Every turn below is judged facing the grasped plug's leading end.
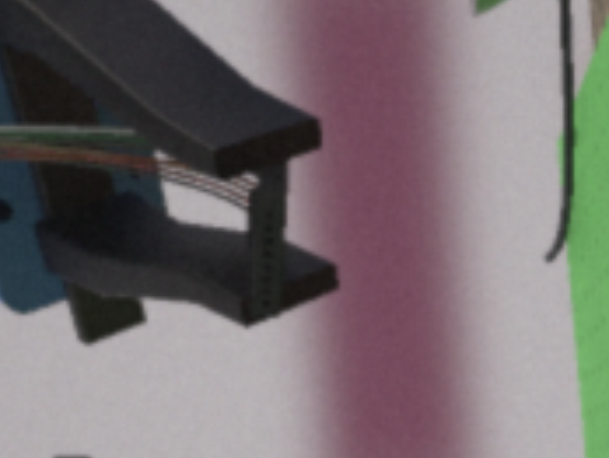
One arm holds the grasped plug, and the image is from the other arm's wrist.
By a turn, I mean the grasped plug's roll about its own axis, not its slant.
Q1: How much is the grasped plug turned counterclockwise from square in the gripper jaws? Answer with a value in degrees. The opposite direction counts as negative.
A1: -10.4
